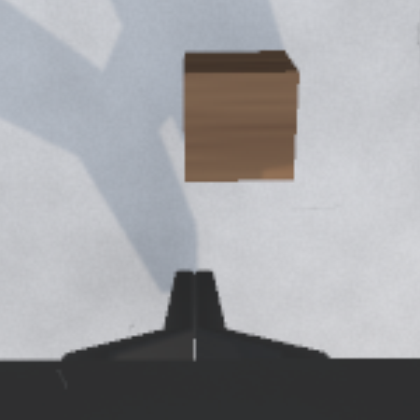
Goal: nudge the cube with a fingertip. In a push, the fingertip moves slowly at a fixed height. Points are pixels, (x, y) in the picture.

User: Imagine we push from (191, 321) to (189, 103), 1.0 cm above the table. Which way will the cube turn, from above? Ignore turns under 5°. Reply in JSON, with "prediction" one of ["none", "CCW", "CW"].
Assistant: {"prediction": "CW"}
